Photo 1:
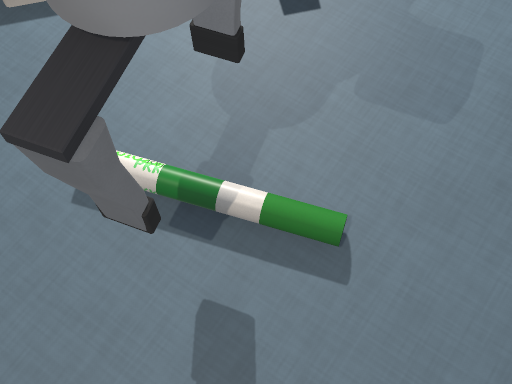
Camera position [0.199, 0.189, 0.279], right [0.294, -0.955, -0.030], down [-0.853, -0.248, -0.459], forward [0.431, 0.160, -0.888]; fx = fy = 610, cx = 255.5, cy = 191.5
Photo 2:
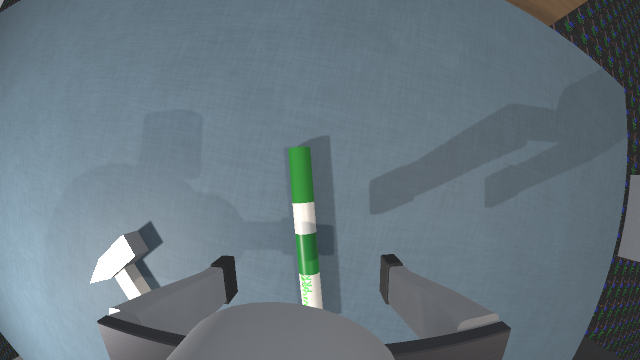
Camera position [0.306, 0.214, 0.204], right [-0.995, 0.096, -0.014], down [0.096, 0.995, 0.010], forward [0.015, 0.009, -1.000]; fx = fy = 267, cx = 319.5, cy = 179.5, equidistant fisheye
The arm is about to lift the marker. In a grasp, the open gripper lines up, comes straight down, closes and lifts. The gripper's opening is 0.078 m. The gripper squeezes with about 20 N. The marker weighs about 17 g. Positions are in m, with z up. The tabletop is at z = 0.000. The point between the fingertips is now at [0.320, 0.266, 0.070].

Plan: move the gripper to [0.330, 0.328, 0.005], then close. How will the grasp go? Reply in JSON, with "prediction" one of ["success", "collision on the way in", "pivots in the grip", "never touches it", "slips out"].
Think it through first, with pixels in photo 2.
Open fingertips: [262, 315] and [355, 315]
Their height above the table: 0.005 m
Way in: clear.
The fingers overlap it by 0.011 m from their tips.
Width at the pads: 0.015 m
Once gripped, the pads press on it head-on.
Weight: about 17 g
Center of mass: [306, 241], 0.066 m horizontally from the middle of where it's gripped
The pads can hold that.
Answer: {"prediction": "success"}
